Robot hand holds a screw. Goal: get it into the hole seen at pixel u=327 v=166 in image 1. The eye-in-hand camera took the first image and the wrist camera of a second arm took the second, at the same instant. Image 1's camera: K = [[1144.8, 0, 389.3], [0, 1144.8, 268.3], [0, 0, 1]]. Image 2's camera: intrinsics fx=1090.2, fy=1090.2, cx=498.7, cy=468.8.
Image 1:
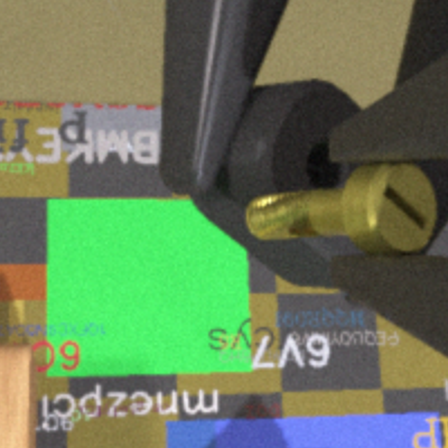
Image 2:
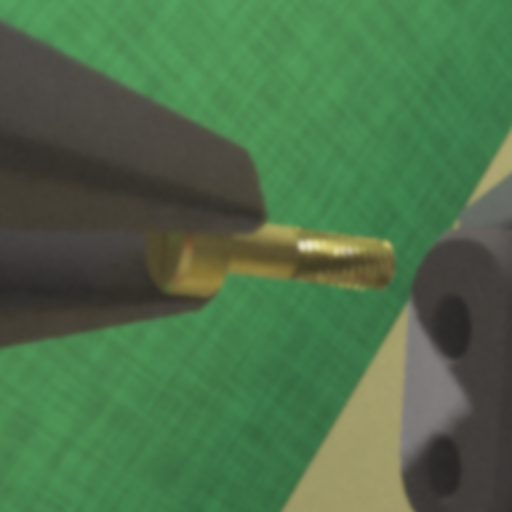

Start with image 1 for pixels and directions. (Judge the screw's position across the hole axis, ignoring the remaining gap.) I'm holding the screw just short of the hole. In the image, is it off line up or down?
down

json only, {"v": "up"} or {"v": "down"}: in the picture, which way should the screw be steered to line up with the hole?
{"v": "up"}

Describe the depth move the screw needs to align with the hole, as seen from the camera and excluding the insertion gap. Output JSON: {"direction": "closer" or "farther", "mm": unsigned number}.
{"direction": "farther", "mm": 10.8}

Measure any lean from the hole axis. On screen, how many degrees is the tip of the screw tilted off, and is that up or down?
3°, down

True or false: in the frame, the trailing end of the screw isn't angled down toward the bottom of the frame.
True

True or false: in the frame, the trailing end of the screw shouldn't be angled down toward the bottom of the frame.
False
